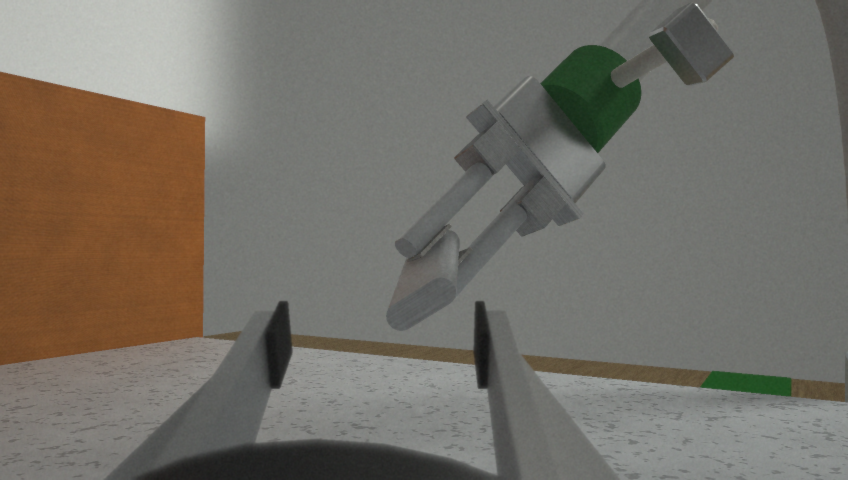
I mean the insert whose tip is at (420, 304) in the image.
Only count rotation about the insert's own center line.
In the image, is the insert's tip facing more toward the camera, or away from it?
toward
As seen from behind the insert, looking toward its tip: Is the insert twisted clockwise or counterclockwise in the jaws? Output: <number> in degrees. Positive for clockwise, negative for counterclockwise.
-7
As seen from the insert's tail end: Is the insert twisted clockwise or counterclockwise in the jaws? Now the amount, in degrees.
counterclockwise, 7°
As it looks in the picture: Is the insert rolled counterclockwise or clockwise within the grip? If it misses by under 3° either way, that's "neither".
clockwise
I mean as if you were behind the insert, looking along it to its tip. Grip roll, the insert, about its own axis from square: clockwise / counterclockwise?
counterclockwise
